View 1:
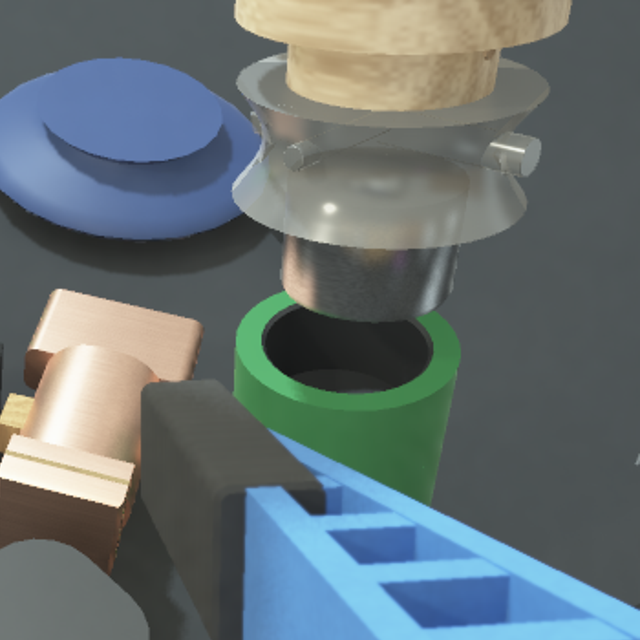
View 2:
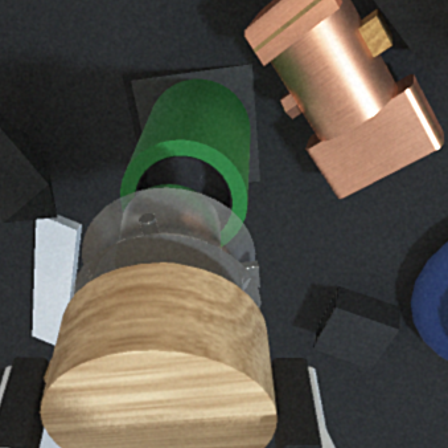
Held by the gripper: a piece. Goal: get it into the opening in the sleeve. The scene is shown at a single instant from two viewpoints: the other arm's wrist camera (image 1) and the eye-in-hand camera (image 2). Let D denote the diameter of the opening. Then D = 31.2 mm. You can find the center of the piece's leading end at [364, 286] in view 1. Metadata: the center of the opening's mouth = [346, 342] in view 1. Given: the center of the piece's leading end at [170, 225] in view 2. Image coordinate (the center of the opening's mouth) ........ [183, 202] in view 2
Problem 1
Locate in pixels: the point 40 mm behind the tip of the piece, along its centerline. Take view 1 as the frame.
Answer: [389, 67]
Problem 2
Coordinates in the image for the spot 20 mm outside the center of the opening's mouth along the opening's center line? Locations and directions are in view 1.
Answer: [356, 253]
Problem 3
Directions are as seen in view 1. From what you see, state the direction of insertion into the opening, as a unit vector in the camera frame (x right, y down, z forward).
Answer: [0.07, 0.76, 0.64]
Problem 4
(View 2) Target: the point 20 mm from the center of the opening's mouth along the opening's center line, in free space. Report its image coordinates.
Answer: [176, 235]
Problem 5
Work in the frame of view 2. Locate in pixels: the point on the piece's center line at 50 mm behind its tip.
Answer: [163, 345]
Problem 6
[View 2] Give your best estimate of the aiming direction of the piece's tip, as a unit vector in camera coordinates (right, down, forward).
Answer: [0.02, -0.74, 0.67]
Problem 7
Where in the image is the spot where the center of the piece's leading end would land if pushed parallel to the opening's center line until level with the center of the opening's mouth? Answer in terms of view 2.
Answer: [176, 203]
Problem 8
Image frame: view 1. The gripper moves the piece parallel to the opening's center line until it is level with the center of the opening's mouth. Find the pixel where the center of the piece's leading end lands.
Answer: [356, 346]
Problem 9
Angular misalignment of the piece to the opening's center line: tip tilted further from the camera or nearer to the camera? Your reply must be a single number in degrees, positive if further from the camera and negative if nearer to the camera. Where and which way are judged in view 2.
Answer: -4
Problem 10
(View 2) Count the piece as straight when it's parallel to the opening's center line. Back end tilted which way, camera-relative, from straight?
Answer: Away from the camera.
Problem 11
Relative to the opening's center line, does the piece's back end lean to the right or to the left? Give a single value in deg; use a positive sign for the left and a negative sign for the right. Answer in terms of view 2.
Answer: -6
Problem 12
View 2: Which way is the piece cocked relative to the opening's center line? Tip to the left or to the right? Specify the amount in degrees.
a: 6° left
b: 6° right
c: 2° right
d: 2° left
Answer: a
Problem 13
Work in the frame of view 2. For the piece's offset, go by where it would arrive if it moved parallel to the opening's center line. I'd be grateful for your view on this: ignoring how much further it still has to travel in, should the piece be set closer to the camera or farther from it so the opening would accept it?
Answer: closer
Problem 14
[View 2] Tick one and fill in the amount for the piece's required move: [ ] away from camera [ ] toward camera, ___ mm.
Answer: Toward camera, 0.9 mm
